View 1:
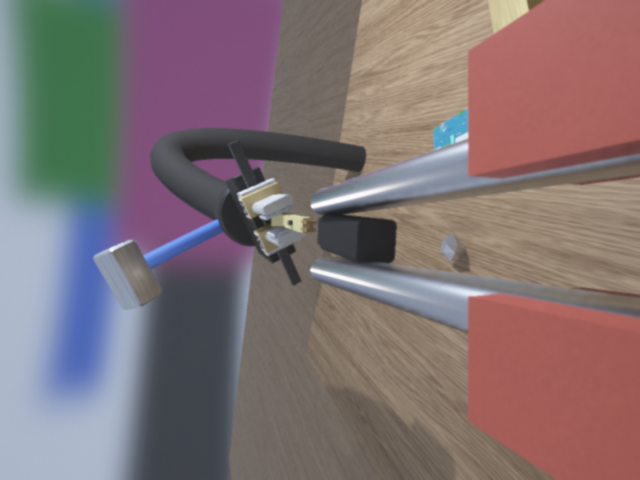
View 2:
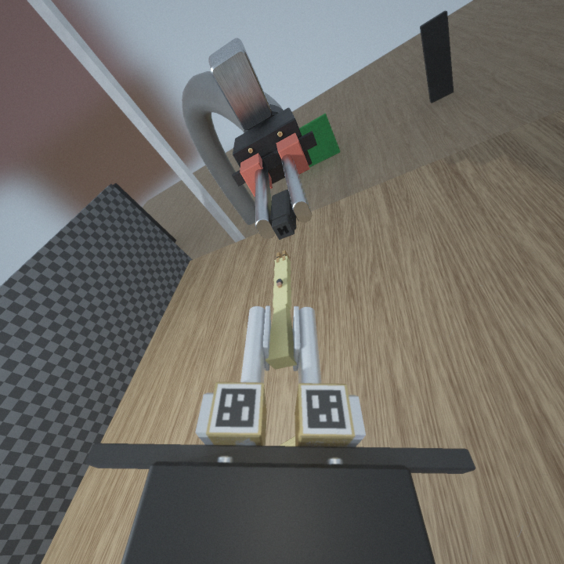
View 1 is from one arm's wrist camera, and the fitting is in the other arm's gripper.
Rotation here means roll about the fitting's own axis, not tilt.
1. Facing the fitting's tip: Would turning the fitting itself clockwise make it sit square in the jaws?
No
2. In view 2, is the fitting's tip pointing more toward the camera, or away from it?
Away
